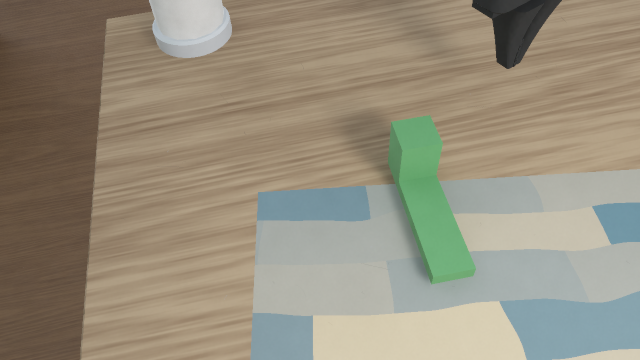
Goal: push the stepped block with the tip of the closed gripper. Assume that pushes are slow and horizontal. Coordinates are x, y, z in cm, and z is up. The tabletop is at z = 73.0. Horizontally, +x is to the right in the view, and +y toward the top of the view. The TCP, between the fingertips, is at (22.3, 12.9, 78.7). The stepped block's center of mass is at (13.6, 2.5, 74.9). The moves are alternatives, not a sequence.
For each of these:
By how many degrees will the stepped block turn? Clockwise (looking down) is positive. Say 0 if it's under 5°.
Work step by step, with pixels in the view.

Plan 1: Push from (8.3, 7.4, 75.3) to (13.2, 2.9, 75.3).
Center of mass: (421, 181)
Path: (355, 137) to (415, 174)
The line of the push goes through the center of mass.
The fingertip meets that side 53° from head-on, so it slides along it, and the force ends up left of the center of mass.
That turns it clockwise.
Answer: 15

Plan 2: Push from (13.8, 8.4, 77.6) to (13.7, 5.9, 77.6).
Center of mass: (421, 181)
Path: (418, 108) to (421, 129)
The line of the push goes through the center of mass.
That leaves almost no lever to turn it.
Answer: 0
